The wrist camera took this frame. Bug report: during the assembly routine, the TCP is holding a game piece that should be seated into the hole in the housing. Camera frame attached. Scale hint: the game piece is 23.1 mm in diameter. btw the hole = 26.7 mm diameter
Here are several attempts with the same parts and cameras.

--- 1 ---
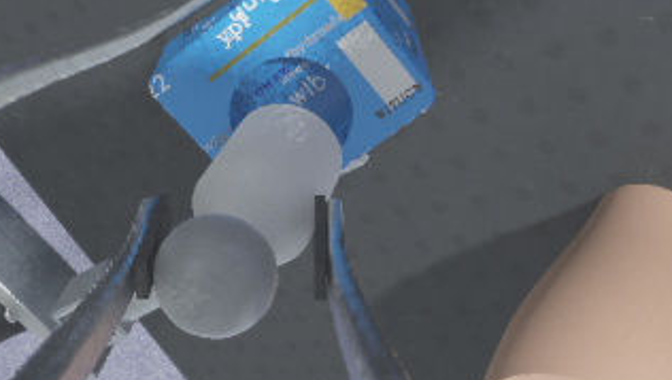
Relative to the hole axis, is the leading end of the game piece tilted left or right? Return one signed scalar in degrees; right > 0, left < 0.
14

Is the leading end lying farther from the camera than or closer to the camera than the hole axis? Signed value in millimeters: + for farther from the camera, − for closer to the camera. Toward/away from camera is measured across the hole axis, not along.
3.5

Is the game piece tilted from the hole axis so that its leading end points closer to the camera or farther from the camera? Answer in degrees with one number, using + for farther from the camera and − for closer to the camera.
-5
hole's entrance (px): x=290, y=115
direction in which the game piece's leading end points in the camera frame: [0.25, -0.47, 0.85]

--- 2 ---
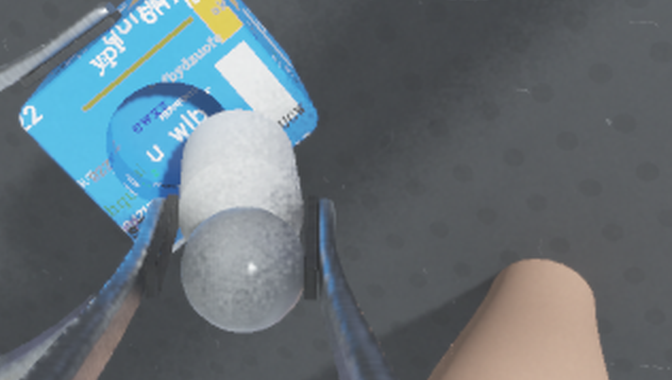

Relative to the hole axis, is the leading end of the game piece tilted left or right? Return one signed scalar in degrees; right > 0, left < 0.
1

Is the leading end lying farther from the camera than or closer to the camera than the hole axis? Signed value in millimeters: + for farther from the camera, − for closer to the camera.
2.9

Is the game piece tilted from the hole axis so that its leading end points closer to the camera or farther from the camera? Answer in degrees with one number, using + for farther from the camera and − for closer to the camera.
-8
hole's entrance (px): x=171, y=144
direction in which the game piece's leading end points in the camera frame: [-0.09, -0.40, 0.91]

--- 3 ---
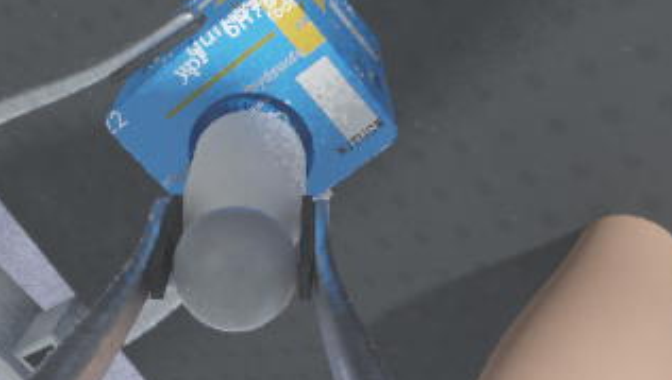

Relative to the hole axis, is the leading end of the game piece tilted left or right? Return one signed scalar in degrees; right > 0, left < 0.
0

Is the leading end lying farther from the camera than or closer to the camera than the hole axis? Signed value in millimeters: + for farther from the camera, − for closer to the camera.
0.2
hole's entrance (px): x=251, y=151
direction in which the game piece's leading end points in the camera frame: [-0.01, -0.39, 0.92]

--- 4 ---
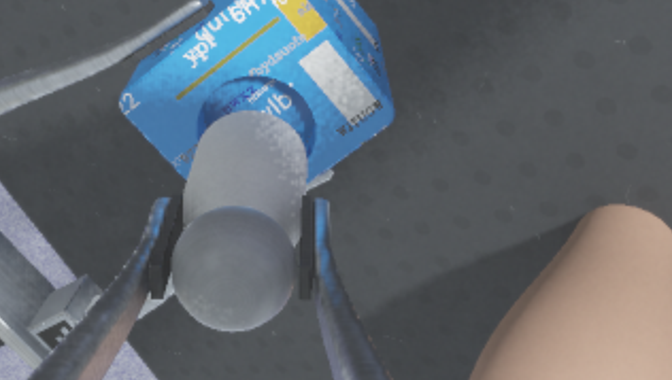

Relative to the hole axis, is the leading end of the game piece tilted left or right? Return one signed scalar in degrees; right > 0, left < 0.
0

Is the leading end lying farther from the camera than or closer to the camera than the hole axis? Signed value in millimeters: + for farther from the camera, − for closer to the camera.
0.0

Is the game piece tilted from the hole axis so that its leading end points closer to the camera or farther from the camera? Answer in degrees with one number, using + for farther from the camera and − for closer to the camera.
0
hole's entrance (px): x=256, y=132
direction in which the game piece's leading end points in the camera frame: [0.01, -0.39, 0.92]

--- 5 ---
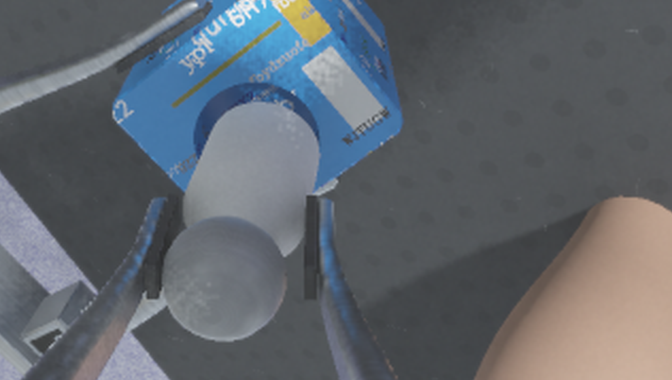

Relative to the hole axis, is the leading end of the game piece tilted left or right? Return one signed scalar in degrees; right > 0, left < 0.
5

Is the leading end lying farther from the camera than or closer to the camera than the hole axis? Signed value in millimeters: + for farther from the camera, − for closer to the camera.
-0.5

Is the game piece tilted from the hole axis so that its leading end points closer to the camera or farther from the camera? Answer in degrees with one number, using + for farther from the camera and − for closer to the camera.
-5
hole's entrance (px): x=256, y=141
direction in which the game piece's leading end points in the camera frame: [0.11, -0.48, 0.87]
